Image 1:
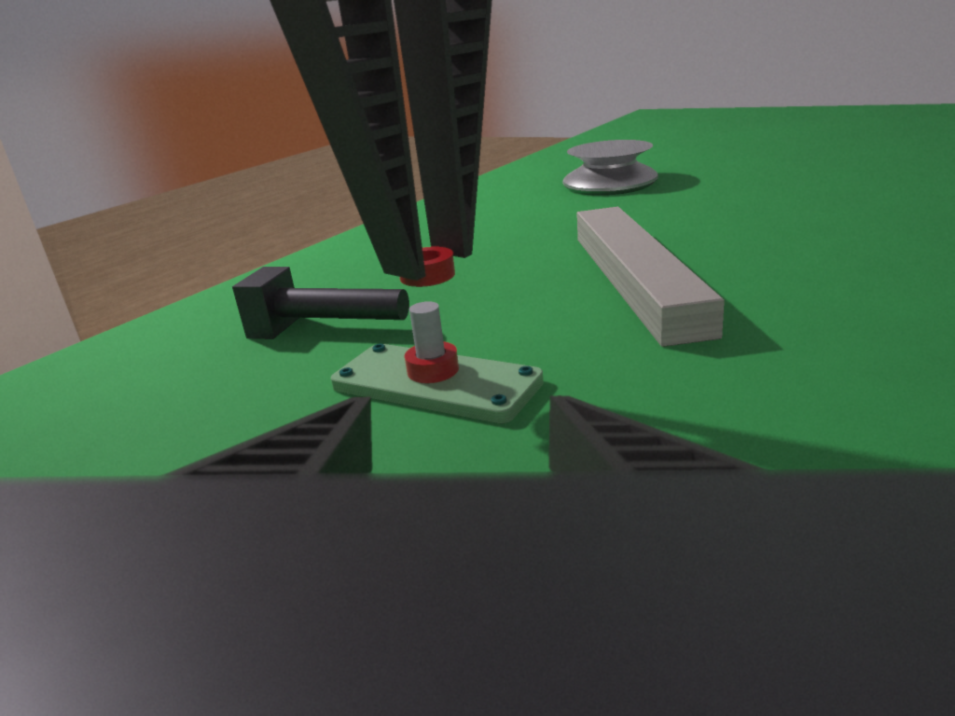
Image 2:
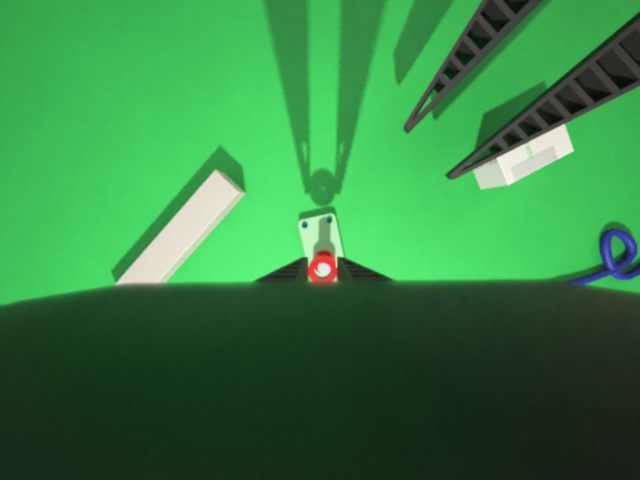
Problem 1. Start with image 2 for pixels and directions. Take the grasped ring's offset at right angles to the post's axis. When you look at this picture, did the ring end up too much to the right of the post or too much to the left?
left

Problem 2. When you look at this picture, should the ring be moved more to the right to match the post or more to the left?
right

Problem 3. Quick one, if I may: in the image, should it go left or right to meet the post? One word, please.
right

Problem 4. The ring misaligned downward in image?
No
